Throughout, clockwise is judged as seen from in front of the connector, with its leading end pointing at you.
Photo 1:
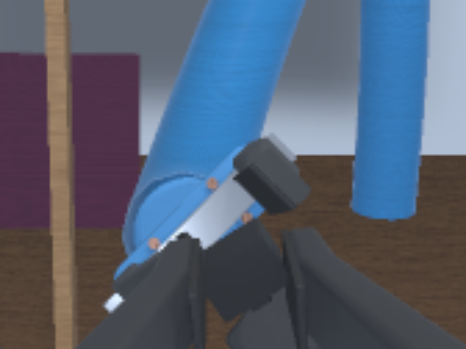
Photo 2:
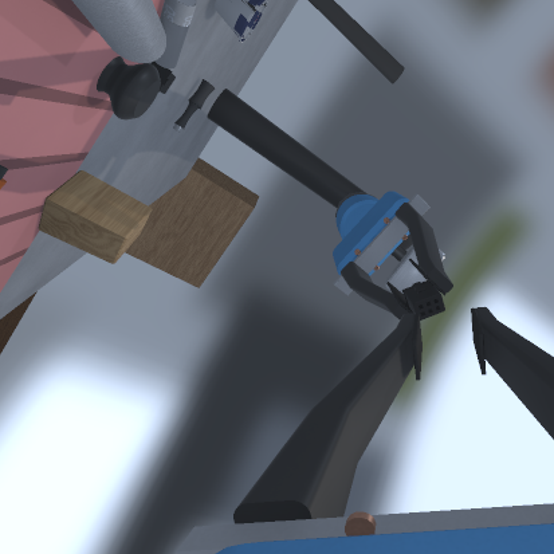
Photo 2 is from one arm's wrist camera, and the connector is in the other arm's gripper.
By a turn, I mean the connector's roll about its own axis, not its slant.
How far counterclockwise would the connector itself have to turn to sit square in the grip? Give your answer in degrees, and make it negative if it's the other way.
+29
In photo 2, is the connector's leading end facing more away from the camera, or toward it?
toward
